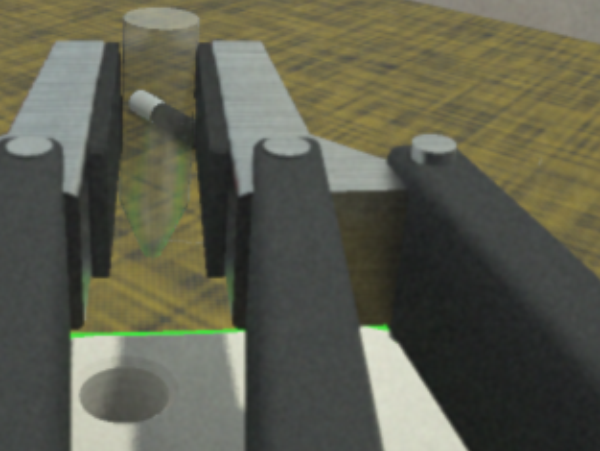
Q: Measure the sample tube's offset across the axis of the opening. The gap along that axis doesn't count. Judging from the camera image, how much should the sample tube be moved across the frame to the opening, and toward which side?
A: 4.3 mm toward the left
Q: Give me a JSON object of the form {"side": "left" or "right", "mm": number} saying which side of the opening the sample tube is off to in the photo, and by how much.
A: {"side": "right", "mm": 4.3}
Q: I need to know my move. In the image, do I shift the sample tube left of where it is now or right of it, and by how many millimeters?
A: Left of it, 4.3 mm
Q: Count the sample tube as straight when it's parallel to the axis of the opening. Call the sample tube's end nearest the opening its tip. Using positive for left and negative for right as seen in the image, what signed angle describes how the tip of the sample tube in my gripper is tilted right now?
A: 2°
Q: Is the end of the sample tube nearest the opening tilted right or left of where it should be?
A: left
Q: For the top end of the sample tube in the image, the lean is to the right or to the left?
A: right
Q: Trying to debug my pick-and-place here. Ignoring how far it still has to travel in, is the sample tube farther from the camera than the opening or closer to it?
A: Farther
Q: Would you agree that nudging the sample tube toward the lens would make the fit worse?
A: No
